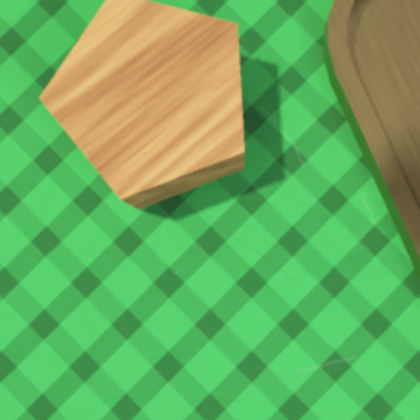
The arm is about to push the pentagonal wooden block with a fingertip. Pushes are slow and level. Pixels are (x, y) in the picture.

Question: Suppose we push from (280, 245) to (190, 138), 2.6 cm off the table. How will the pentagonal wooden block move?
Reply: It slides along with almost no turn.
